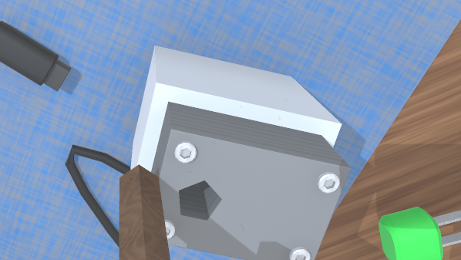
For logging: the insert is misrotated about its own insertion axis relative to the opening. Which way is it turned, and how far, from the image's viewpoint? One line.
counterclockwise 12.7 degrees

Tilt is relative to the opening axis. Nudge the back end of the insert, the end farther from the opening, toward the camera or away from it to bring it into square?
Toward the camera

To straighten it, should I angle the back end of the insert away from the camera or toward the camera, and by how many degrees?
Toward the camera, 2.6 degrees

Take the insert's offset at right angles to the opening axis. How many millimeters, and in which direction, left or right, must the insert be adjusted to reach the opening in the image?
18 mm, right

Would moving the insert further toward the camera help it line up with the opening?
No

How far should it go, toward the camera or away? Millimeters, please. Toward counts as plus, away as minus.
-8 mm

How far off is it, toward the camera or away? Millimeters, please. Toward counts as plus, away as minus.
+8 mm

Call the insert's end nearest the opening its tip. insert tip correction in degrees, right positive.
2.7

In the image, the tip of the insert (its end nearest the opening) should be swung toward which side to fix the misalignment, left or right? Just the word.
right

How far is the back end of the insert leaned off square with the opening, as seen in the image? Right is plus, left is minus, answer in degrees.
2.7°
